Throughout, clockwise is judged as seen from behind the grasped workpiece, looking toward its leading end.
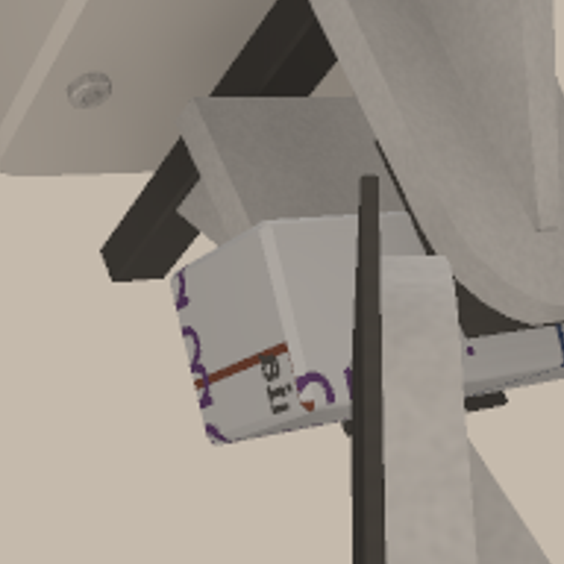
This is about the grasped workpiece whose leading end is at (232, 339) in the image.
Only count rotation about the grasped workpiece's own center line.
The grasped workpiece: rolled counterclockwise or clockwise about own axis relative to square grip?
counterclockwise

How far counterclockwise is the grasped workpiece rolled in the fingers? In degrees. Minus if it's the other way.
15
